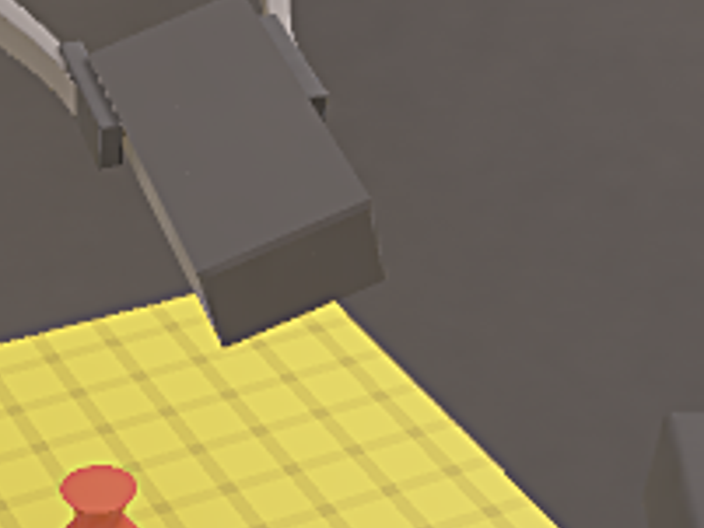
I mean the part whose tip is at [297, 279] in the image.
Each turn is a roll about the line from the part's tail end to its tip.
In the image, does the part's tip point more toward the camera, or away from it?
toward
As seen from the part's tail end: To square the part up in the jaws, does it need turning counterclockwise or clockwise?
counterclockwise
